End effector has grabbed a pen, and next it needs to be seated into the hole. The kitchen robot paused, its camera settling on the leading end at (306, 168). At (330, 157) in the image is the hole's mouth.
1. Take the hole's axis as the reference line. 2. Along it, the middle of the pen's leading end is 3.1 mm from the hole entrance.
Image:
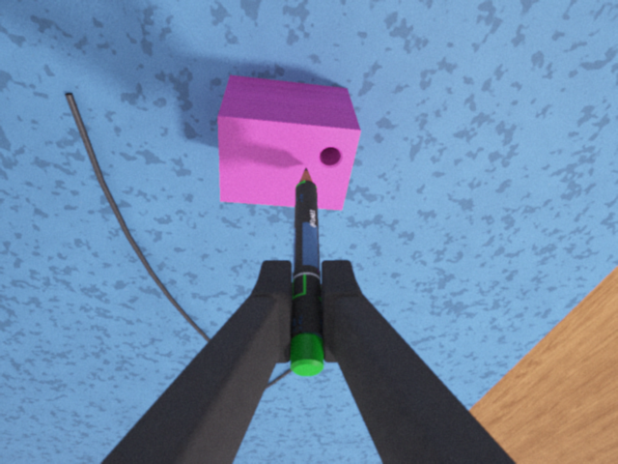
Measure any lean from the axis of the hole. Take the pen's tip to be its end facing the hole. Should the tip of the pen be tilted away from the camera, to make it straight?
Yes

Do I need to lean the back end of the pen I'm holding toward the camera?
Yes.

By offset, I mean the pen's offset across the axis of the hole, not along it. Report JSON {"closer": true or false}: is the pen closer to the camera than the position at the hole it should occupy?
{"closer": false}

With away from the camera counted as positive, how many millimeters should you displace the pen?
-2.4 mm

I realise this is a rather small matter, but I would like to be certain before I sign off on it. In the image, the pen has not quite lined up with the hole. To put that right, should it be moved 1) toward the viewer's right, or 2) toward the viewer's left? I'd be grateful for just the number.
1

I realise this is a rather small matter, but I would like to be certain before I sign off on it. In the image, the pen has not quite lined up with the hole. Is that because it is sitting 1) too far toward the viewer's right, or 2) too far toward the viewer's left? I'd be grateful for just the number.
2
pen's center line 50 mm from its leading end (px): (306, 242)
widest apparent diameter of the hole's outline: 22 px
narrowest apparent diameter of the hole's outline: 19 px
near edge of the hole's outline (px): (329, 147)
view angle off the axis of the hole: 31 deg
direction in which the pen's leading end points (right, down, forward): [-0.01, -0.71, 0.71]
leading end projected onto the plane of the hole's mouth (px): (305, 164)
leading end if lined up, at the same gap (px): (330, 160)
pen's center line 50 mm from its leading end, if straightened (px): (311, 237)
